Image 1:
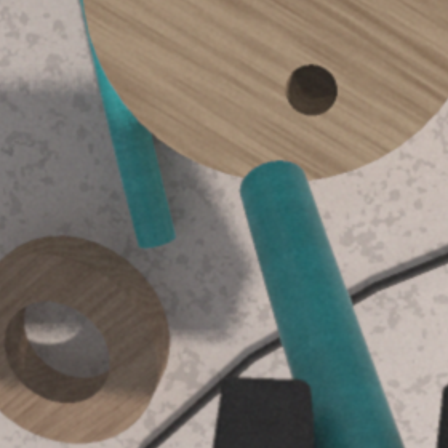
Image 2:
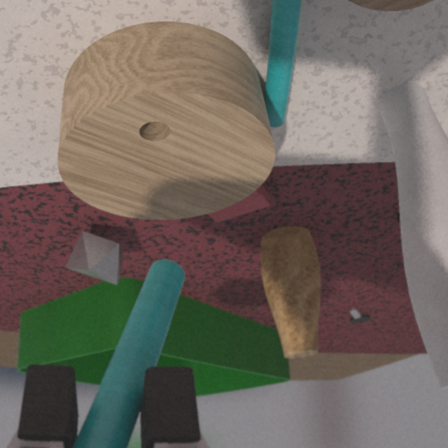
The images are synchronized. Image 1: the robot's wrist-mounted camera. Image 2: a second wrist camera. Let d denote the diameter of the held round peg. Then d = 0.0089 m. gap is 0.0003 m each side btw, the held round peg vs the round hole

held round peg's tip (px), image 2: (167, 274)
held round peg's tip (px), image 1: (273, 186)
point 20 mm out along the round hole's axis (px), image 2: (157, 187)
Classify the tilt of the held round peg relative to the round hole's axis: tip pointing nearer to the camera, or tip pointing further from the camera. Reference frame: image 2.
further
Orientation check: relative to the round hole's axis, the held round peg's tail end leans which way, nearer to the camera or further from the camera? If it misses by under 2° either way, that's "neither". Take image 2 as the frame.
nearer
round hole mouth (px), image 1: (311, 90)
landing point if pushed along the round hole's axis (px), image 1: (306, 112)
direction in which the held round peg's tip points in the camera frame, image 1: [-0.29, -0.65, 0.70]
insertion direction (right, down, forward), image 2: [0.01, -0.91, 0.42]
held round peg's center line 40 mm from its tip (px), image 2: (117, 404)
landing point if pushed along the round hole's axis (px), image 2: (159, 123)
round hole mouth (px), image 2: (154, 131)
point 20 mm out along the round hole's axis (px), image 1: (300, 112)
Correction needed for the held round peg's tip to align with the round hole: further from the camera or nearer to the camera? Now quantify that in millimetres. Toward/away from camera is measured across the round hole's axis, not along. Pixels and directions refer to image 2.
further, 3.9 mm
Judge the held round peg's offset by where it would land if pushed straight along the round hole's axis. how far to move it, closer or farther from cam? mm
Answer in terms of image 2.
farther, 3.9 mm
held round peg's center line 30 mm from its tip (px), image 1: (334, 375)
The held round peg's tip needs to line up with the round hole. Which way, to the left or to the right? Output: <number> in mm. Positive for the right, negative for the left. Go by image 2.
-1.4
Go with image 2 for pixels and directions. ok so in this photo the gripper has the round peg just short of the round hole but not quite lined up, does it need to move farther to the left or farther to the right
farther to the left
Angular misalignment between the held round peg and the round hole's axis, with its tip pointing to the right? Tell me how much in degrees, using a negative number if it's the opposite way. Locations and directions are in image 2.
15
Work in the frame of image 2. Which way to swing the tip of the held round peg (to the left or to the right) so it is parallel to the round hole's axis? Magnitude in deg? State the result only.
left, 15°
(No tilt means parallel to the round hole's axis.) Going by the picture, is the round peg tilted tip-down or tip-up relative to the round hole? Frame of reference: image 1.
tip-up
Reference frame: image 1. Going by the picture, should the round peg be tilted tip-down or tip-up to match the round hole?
tip-down
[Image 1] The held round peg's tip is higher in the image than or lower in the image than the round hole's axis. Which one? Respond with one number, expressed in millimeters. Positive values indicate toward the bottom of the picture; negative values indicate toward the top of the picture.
4.0
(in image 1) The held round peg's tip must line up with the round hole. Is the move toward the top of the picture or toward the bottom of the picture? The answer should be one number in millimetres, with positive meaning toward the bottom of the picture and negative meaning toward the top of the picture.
-4.0
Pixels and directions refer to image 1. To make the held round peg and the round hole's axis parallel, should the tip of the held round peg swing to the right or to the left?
right
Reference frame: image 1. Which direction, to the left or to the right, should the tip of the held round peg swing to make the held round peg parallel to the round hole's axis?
right
